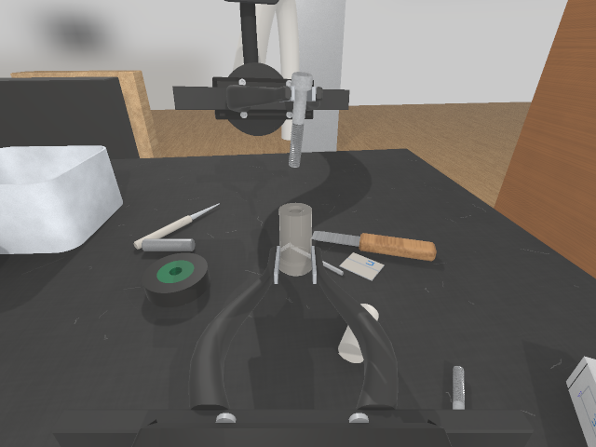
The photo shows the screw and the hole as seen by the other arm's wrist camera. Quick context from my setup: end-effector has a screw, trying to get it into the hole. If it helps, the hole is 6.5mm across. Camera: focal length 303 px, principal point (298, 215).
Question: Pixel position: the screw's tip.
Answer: (294, 165)
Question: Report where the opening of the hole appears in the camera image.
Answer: (295, 209)
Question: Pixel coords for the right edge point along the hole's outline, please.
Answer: (301, 209)
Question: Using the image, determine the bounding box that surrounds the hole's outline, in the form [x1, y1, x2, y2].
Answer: [289, 206, 301, 211]
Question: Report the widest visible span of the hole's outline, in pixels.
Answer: 12
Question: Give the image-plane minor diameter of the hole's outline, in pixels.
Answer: 5
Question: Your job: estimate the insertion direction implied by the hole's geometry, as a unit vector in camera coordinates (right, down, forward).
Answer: [0.00, 0.90, 0.43]
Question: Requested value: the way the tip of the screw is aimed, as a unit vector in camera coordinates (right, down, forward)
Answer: [-0.09, 0.79, 0.61]
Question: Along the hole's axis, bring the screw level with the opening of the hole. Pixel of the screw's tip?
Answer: (294, 203)
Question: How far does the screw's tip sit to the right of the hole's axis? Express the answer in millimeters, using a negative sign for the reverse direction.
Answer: -1
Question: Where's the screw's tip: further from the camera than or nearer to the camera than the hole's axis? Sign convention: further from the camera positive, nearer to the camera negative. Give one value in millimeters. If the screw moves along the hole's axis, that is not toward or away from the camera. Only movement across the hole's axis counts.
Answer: 8
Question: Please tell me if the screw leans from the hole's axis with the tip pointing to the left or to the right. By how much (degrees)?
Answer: 5° left
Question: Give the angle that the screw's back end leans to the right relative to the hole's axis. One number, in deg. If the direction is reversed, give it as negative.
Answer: 5
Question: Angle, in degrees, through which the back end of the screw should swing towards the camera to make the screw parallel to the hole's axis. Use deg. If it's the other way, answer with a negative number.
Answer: -12
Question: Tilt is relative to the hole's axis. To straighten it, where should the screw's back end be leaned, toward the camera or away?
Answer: It should be leaned away from the camera.
